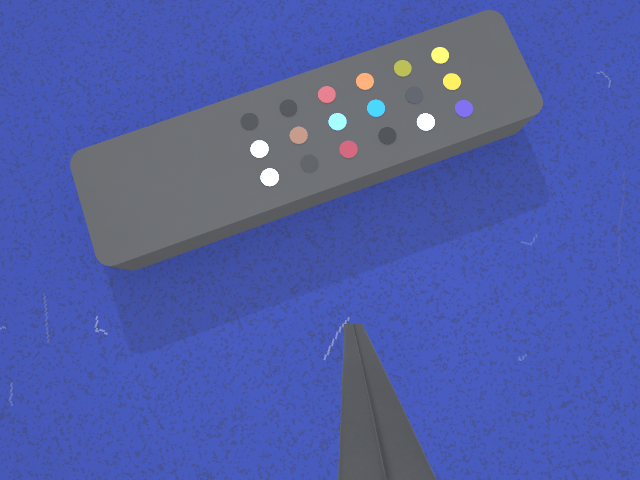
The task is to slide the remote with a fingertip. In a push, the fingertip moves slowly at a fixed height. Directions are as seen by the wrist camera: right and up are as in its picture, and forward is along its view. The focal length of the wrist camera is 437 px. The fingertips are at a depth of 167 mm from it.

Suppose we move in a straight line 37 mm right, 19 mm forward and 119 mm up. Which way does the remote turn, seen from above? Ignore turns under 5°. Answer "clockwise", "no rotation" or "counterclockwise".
counterclockwise

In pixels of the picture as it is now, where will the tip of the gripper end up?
(436, 40)

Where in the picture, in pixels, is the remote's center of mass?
(309, 141)

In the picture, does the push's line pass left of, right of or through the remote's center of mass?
Right of it

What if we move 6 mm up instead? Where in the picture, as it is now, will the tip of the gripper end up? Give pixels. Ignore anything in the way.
(353, 312)

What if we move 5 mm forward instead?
(352, 326)

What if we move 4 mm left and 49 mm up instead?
(341, 201)

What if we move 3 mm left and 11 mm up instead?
(346, 300)
